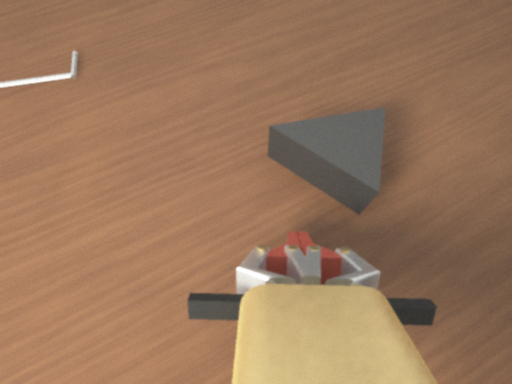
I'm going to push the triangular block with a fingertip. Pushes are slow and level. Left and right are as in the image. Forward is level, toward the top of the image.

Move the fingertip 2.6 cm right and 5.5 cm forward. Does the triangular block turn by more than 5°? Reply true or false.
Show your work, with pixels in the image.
The push goes from (296, 248) to (330, 165).
In the image, it goes mostly up.
The center of mass is at (336, 155). Projected to the push's height, it's at (333, 161).
The push's line passes through the center of mass.
Pushing up, through the center of mass, slides it with almost no turn.
Answer: false
